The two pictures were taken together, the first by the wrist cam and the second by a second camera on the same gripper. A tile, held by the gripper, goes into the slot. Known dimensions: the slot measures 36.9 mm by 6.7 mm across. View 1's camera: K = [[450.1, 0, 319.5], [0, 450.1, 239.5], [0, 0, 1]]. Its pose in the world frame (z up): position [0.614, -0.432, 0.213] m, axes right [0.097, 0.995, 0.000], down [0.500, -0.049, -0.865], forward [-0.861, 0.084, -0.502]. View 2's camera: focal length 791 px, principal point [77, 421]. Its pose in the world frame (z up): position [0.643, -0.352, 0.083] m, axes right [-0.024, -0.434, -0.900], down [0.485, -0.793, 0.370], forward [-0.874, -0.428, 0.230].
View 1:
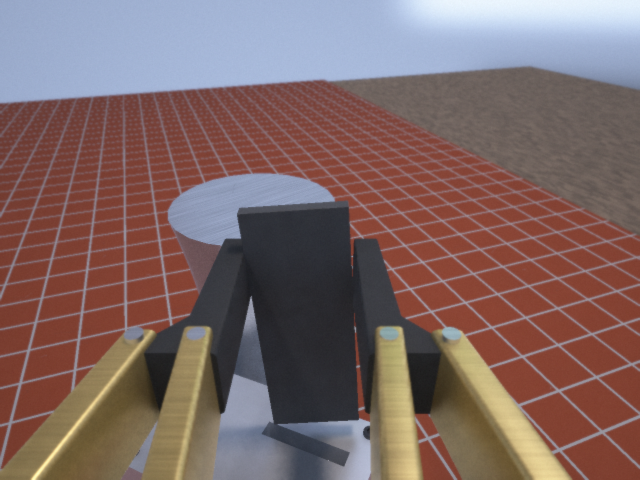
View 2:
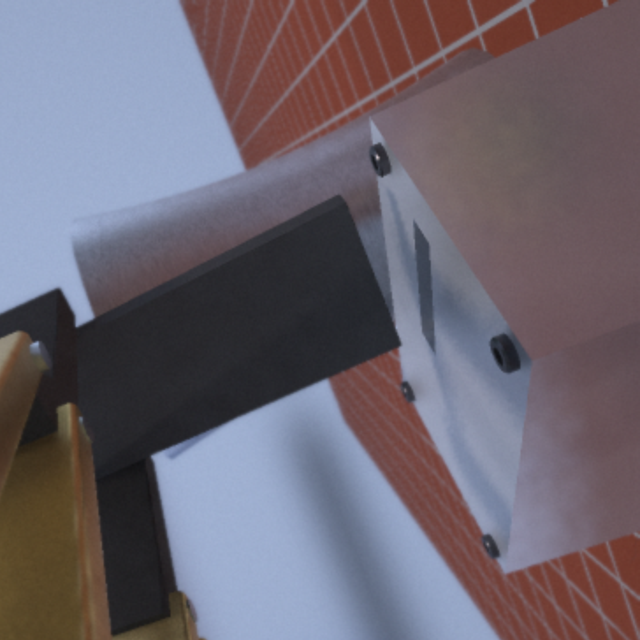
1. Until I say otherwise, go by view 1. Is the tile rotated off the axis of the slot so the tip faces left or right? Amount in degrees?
right, 4°

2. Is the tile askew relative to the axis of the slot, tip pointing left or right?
right

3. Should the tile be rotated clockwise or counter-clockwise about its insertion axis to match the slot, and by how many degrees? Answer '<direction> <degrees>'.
clockwise 23

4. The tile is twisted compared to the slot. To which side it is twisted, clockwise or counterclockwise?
Counterclockwise

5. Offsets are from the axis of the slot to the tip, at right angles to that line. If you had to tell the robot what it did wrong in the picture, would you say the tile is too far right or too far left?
I'd say it's too far right.

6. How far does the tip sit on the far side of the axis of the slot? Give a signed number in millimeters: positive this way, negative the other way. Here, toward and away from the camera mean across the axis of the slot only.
7

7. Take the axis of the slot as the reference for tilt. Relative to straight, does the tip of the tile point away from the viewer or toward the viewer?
toward

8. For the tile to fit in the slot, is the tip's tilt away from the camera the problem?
No
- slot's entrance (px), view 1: [304, 443]
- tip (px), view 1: [316, 417]
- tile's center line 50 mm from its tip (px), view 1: [305, 322]
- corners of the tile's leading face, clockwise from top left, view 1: [275, 415], [358, 411], [359, 420], [274, 424]
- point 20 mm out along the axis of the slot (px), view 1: [304, 410]
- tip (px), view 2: [372, 272]
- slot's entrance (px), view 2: [425, 292]
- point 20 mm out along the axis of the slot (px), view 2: [324, 333]
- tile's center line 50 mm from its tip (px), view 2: [148, 378]
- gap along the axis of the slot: 7 mm
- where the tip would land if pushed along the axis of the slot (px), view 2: [407, 258]
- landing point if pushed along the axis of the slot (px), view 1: [316, 428]

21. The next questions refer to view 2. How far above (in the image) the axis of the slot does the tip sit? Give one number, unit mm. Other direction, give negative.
8

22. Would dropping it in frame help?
Yes

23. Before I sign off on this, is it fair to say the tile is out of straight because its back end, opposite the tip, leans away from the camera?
Yes

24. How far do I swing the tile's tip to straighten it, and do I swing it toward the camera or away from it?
4°, away from the camera
